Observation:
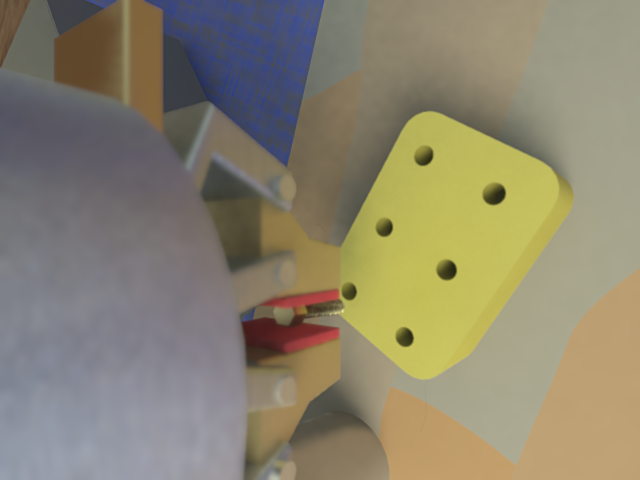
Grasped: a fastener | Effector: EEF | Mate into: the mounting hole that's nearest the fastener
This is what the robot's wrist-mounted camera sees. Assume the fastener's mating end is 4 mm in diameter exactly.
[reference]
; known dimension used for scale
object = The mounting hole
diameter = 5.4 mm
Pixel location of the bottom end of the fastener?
[338, 306]
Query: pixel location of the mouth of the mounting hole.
[348, 291]
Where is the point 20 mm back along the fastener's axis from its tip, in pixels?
[288, 311]
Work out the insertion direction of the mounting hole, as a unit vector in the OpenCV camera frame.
[0.59, 0.00, 0.80]
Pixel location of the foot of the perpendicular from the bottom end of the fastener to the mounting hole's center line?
[323, 295]
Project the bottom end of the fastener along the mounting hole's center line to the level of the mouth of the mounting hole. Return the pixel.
[363, 300]
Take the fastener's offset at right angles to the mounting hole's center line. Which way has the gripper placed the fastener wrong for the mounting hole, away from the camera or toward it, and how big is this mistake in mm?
Toward the camera, 4.1 mm.
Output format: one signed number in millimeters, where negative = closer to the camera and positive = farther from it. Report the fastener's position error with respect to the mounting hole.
-4.1
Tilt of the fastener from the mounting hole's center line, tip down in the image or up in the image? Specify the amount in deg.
Down, 3 degrees
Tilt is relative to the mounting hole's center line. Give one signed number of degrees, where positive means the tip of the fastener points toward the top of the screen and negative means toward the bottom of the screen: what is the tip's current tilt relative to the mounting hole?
-3
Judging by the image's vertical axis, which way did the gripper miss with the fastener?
Down
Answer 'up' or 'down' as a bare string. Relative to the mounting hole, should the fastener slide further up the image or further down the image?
up
